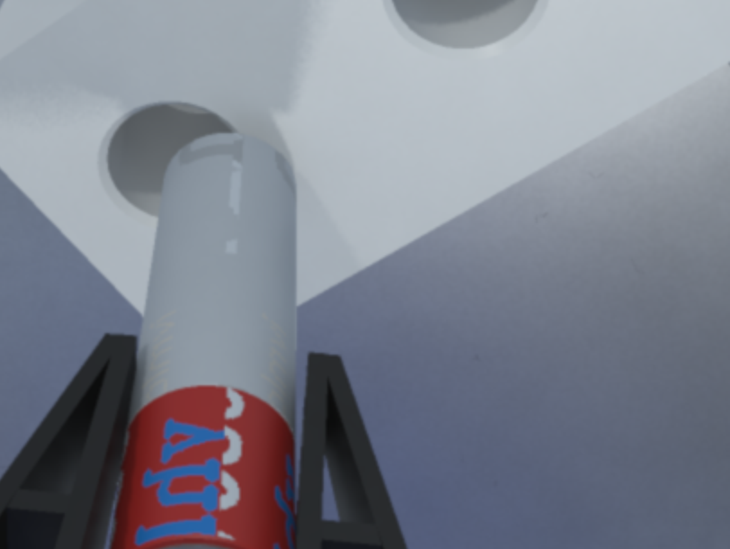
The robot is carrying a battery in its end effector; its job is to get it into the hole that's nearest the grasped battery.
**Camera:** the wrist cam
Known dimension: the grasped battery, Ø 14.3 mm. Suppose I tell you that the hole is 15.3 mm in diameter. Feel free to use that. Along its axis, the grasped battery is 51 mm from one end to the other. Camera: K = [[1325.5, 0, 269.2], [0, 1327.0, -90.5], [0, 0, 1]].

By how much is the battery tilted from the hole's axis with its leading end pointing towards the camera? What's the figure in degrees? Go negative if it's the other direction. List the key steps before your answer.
If it were straight, the battery would be seen about 36° from end-on
It's seen about 37° from end-on
Its tail end leans 37 - 36 = 1° farther from the camera, so its leading end points closer to the camera
Answer: 1
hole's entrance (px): (175, 168)
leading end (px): (230, 185)
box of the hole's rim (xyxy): [105, 108, 244, 225]
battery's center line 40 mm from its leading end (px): (206, 494)
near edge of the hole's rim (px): (185, 109)
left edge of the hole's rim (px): (106, 156)
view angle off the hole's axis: 35°
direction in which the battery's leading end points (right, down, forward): [0.02, -0.43, 0.90]
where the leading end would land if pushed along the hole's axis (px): (231, 175)
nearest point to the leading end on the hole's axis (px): (172, 179)
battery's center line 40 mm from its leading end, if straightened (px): (186, 481)
